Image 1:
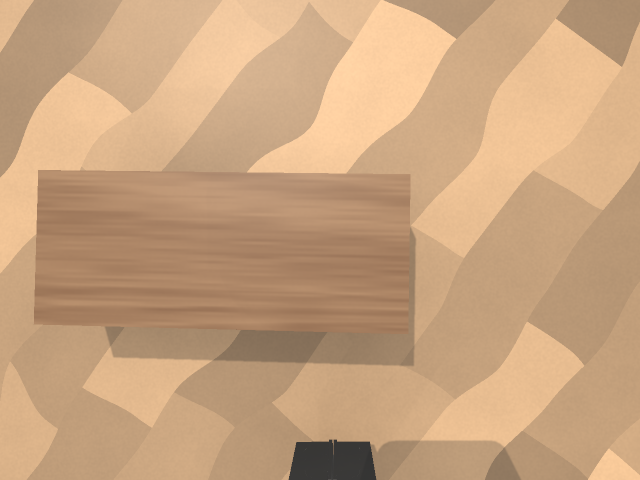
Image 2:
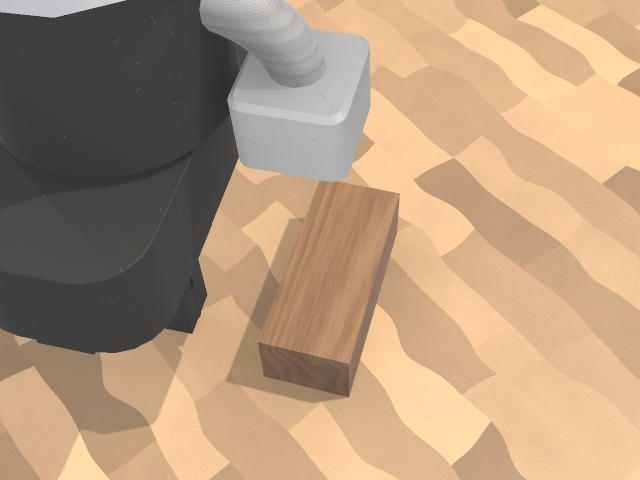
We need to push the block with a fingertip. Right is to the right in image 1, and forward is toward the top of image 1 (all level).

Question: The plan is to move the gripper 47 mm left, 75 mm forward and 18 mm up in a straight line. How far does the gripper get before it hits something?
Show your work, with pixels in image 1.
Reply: Path of the gripper's tip: (333, 464) to (107, 142)
Height above the table: 7 mm to 25 mm
After 36 mm, a finger hits the block at (283, 329).
Answer: About 36 mm
